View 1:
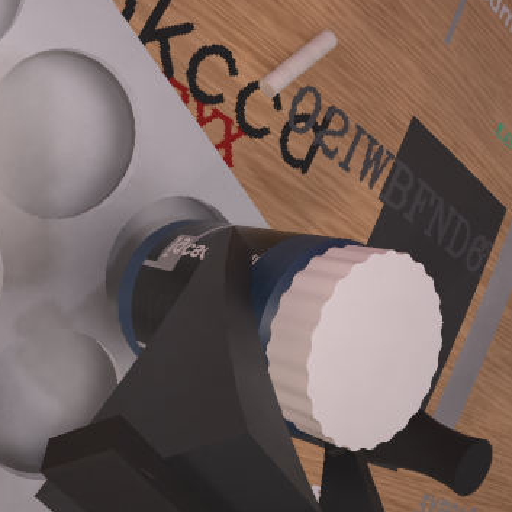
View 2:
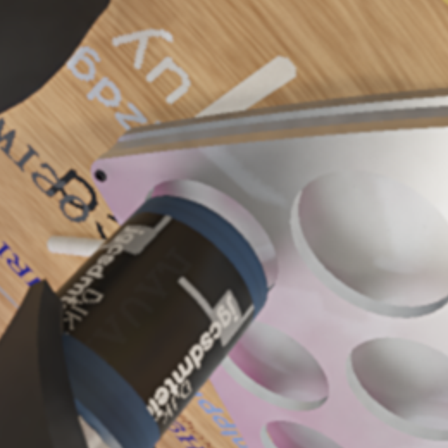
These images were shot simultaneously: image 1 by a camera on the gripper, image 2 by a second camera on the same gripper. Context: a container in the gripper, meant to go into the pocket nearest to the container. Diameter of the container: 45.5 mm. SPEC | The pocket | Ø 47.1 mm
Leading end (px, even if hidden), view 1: [183, 297]
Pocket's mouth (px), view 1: [176, 273]
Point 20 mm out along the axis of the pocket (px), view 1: [211, 286]
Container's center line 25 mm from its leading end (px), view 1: [235, 311]
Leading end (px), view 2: [203, 254]
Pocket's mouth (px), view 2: [207, 243]
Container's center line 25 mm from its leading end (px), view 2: [151, 314]
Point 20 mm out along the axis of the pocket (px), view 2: [172, 288]
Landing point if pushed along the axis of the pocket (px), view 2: [217, 237]
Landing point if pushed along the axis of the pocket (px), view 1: [170, 291]
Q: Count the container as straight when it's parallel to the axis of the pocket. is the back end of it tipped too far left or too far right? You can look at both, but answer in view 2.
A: left
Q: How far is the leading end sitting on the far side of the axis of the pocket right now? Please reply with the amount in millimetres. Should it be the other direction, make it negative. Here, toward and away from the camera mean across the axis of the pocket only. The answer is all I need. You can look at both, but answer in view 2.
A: -5.6
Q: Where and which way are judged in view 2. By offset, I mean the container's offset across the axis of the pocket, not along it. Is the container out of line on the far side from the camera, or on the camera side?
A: On the camera side, 5.6 mm.
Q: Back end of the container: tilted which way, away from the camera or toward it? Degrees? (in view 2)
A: Away from the camera, 3°
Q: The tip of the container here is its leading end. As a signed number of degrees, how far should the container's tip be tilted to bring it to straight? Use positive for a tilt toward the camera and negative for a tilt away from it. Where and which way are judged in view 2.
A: -3°
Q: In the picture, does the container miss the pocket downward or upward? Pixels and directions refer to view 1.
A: It misses downward in the picture.
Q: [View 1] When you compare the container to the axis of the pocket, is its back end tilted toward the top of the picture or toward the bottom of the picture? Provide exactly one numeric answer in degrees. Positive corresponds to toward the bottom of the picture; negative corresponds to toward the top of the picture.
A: -4
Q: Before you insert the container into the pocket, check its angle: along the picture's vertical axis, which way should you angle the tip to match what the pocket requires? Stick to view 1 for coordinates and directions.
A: Up
